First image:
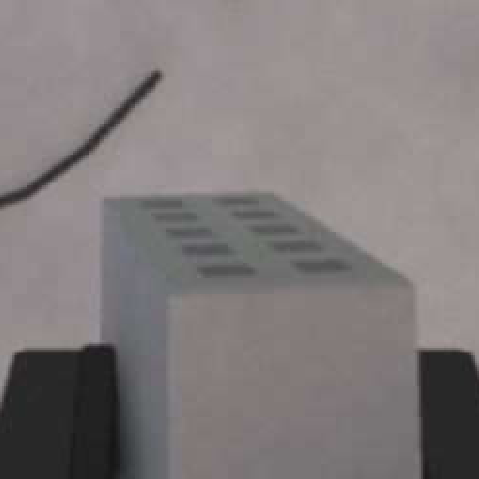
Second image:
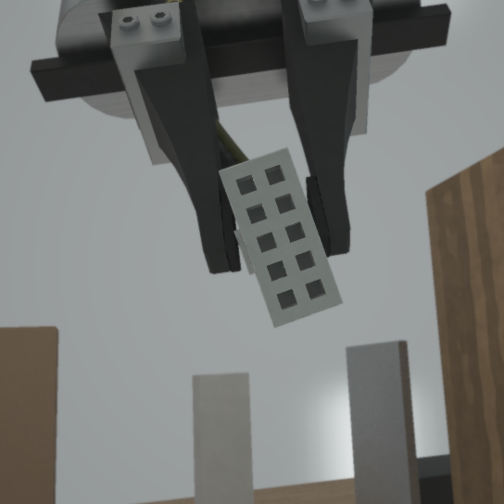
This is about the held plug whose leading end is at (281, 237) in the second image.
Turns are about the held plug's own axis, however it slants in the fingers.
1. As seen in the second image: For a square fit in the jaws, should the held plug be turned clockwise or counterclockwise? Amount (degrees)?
Clockwise, 11°
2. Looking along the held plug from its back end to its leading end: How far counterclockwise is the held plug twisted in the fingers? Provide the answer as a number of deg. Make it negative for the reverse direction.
-11
